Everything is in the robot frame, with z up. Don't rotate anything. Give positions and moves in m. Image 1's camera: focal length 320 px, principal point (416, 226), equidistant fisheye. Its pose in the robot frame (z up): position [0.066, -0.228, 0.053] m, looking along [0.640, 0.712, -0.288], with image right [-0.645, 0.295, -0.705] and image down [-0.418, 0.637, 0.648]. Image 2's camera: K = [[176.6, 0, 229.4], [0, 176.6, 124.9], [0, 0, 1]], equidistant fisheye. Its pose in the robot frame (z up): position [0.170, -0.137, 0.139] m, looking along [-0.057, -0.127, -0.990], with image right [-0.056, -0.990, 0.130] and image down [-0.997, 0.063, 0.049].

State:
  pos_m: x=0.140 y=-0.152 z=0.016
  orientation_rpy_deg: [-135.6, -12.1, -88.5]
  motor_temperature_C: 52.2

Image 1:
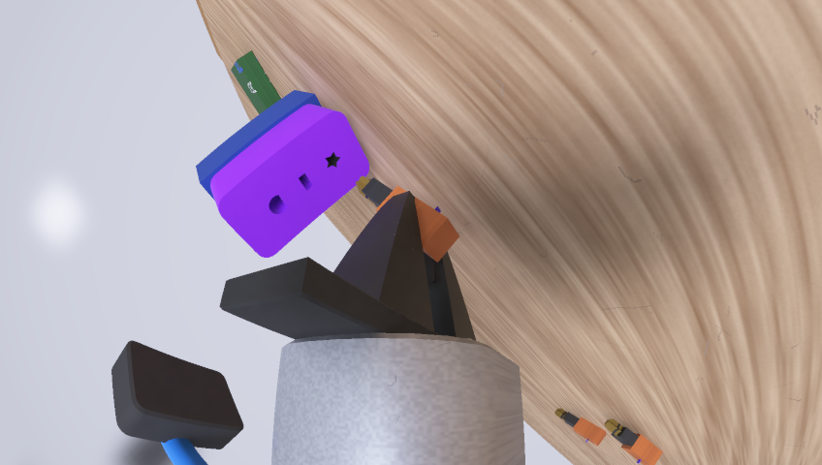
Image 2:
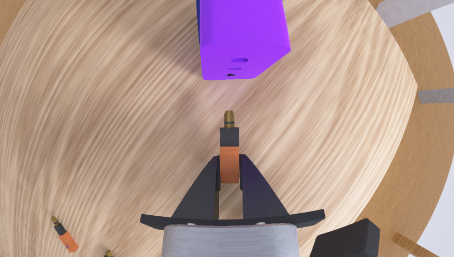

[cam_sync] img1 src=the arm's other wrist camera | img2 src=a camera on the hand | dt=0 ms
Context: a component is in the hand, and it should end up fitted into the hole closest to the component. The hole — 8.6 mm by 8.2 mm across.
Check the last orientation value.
[-135.6, -12.1, -88.5]
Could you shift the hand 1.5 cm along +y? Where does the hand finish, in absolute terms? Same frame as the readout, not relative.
x=0.140 y=-0.137 z=0.016
